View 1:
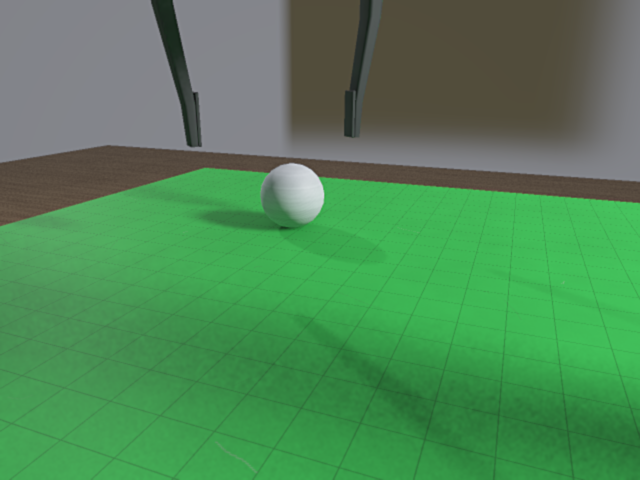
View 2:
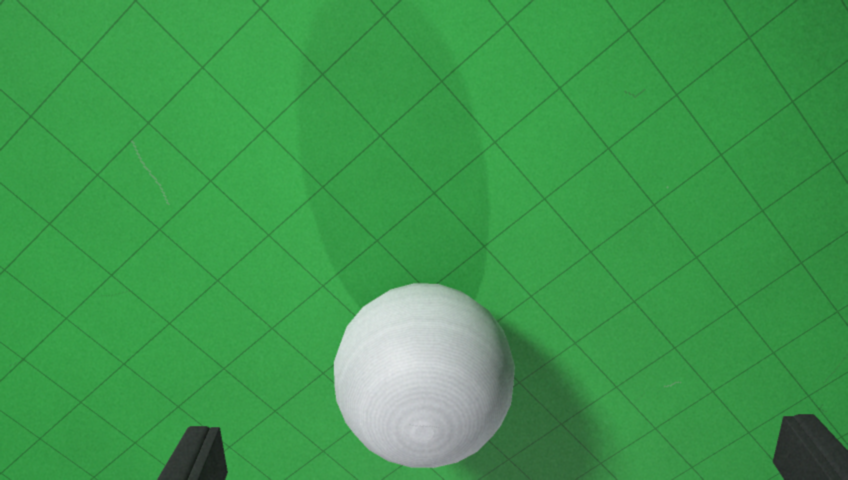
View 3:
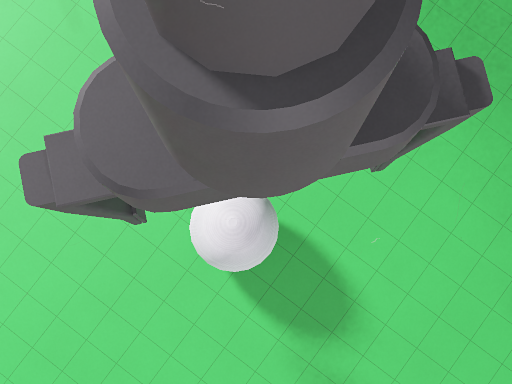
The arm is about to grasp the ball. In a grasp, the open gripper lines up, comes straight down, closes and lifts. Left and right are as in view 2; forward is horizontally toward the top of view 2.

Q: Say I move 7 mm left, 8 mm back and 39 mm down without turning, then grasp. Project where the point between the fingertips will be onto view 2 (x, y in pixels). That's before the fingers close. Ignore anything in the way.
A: [454, 362]

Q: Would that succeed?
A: Yes

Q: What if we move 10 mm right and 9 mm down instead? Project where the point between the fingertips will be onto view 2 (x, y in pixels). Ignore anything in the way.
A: [545, 413]

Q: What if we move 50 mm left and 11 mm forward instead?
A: [229, 396]

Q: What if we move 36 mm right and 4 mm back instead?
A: [685, 459]

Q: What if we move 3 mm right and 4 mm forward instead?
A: [514, 425]
